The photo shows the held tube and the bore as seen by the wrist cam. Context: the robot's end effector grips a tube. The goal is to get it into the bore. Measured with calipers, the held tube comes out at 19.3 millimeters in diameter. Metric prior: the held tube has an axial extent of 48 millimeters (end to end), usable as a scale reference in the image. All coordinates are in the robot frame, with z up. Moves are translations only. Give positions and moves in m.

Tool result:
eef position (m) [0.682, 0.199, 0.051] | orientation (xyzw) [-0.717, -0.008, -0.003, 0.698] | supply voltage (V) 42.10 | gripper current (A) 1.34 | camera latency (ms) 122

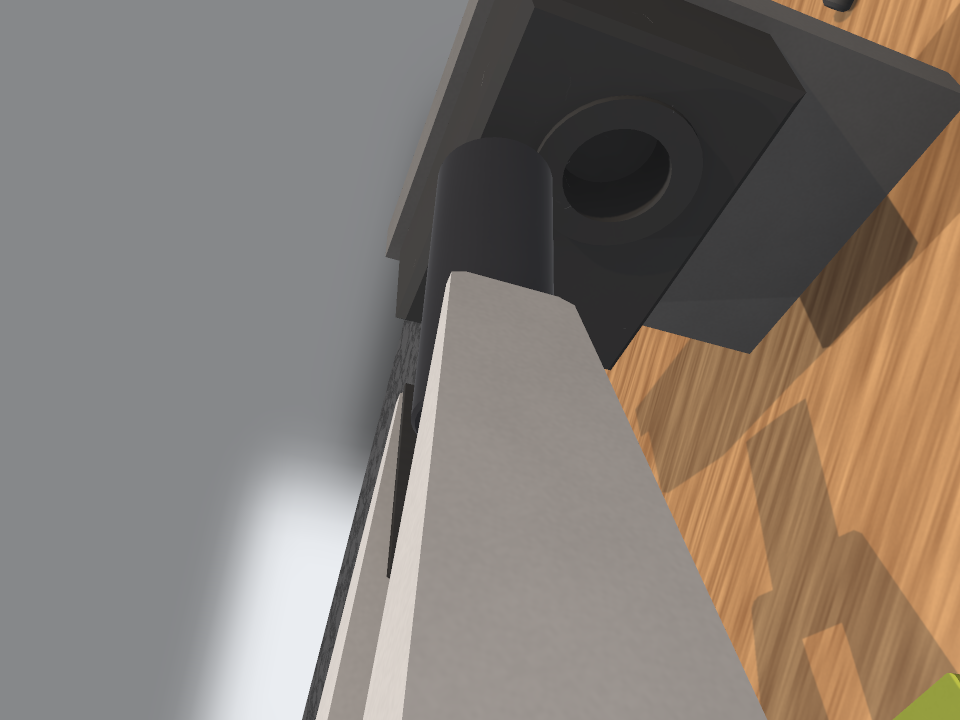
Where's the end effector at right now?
[0.682, 0.199, 0.051]
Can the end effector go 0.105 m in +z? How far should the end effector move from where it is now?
[0.000, 0.000, 0.105]
